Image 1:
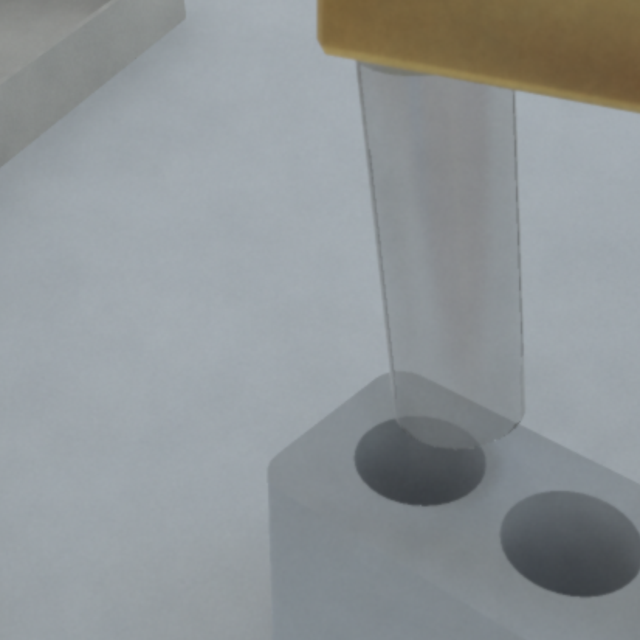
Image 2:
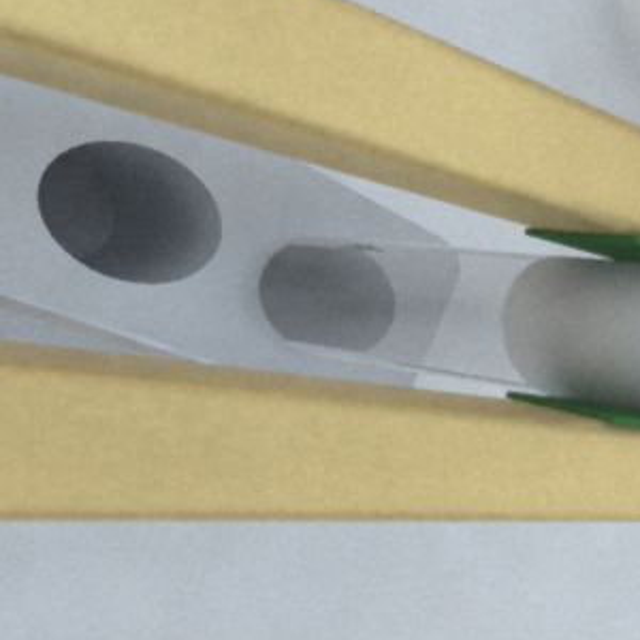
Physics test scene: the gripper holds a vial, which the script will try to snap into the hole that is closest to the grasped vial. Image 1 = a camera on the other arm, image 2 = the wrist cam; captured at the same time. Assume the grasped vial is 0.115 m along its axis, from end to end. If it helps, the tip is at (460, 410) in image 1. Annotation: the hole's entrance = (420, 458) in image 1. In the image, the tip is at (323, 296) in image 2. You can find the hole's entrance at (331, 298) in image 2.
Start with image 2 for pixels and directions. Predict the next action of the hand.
Swing the vial's tail end 7° nearer to the camera, pivoting on its tip. Shift the vial 5.8 mm further from the camera. Then slide it straight in.
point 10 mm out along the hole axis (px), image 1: (423, 409)
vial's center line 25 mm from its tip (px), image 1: (449, 269)
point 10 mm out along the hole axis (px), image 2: (357, 303)
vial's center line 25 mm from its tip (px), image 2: (419, 308)
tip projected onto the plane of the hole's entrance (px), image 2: (292, 290)
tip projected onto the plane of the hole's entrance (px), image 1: (454, 469)

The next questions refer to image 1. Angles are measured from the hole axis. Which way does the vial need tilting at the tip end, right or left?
Left
